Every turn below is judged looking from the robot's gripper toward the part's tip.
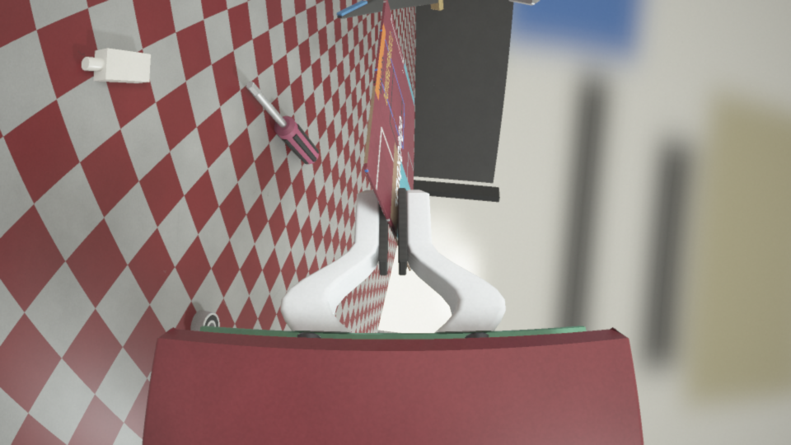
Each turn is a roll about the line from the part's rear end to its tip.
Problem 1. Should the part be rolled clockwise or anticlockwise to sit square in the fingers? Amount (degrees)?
Clockwise, 13°
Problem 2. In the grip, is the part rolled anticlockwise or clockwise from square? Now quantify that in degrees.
Anticlockwise, 13°
